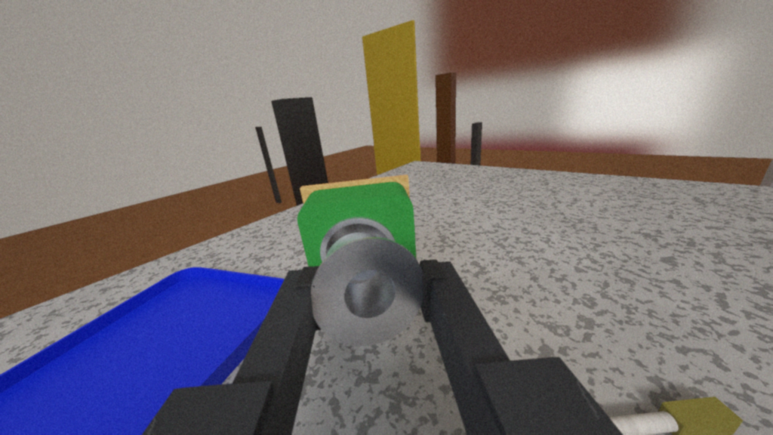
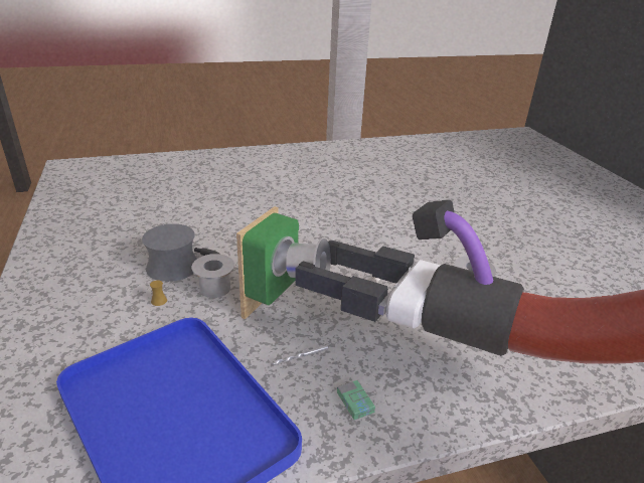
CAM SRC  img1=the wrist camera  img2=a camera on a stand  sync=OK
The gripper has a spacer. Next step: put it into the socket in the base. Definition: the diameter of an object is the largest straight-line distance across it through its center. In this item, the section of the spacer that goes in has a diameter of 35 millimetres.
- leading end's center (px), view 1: [358, 264]
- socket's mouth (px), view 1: [359, 253]
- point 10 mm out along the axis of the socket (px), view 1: [358, 263]
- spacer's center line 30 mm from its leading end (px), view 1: [369, 291]
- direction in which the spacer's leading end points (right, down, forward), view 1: [-0.25, -0.20, 0.95]
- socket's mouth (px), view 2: [283, 256]
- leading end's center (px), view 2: [292, 260]
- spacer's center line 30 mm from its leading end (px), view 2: [320, 261]
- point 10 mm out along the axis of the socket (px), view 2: [292, 259]
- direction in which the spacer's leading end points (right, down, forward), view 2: [-0.94, -0.05, 0.33]
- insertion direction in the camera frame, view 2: [-0.87, -0.28, 0.39]
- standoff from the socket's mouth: 11 mm
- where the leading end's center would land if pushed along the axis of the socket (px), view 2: [283, 256]
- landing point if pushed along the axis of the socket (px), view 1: [359, 253]
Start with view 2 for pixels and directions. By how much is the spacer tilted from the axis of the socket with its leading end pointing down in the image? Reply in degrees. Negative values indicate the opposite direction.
14
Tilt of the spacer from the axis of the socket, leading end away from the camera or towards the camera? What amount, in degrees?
towards, 2°
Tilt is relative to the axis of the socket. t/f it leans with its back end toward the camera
false
